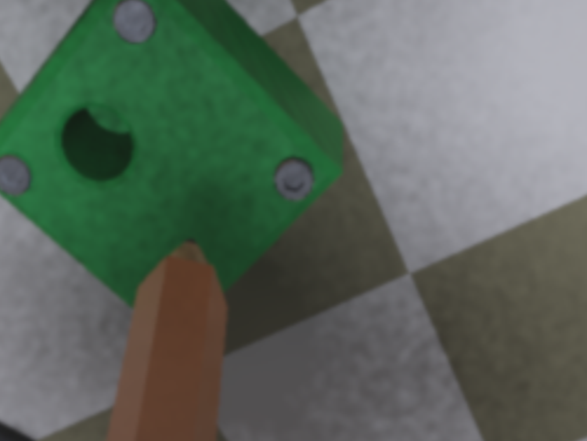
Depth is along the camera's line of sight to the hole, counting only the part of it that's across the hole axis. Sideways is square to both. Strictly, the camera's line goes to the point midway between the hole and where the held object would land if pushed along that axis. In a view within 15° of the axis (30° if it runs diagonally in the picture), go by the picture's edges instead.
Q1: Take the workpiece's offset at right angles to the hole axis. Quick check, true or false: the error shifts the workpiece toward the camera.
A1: True
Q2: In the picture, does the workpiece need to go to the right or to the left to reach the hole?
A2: It needs to go to the left.
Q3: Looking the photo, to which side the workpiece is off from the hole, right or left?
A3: Right
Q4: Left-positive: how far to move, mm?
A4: 17 mm
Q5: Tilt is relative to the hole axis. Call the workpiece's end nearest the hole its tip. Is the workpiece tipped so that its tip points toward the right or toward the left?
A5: Its tip points toward the left.
